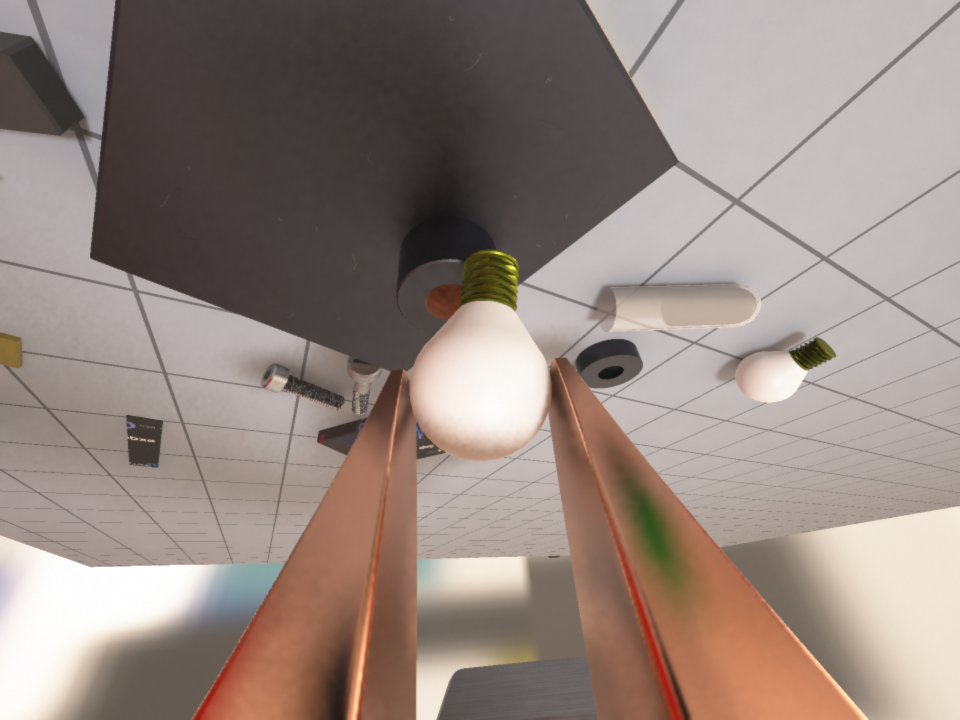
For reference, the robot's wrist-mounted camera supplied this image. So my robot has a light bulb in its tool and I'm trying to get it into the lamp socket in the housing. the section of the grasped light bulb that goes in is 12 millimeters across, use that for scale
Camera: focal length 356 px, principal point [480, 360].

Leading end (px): [492, 265]
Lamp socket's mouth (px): [450, 302]
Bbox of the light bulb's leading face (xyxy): [465, 248, 518, 280]
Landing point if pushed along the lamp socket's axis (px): [490, 254]
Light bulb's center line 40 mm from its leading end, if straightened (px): [516, 443]
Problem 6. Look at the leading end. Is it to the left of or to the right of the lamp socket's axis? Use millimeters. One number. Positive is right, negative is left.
10
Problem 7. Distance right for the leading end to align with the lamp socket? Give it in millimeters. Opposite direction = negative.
-10
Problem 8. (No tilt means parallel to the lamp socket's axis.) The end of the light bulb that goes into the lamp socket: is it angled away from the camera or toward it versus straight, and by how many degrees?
Toward the camera, 15°
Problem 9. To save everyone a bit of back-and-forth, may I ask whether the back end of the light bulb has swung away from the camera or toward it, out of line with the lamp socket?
Away
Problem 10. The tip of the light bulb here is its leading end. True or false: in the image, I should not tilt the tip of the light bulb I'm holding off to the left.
False
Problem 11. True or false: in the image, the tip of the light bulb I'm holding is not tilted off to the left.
True
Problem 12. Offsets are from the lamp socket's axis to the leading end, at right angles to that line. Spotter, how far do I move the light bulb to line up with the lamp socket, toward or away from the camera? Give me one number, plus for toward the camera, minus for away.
-14 mm
